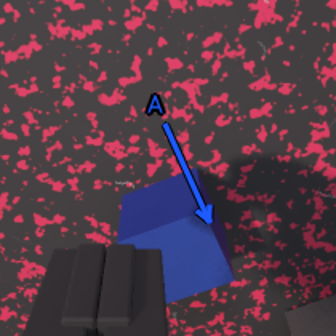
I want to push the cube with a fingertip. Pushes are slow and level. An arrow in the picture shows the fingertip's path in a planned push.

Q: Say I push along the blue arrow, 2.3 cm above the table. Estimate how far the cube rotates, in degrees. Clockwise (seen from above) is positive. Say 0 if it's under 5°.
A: 37
